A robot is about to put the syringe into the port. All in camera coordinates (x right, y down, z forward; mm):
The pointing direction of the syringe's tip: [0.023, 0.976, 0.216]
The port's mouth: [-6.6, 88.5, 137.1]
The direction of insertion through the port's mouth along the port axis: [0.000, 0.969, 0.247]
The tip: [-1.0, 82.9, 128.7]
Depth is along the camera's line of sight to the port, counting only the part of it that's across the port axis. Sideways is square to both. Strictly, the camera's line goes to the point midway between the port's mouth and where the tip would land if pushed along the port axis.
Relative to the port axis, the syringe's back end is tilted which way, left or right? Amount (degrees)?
Left, 1°

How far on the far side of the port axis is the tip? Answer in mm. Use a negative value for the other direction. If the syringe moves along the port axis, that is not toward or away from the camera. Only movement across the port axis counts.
-6.9

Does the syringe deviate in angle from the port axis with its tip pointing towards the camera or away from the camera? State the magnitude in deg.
Towards, 2°

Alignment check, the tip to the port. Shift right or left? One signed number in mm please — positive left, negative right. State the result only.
5.3
